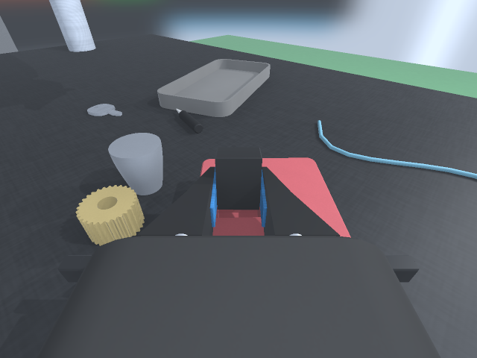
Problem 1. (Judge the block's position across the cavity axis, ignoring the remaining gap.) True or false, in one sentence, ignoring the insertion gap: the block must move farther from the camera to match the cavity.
True, it must move farther from the camera.
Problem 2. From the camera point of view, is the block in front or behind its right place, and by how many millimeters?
In front, 2.5 mm
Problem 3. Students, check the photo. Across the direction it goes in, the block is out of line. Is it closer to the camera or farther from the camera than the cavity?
Closer
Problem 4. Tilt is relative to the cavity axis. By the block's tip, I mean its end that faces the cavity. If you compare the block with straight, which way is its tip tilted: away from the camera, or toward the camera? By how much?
Toward the camera, 10 degrees
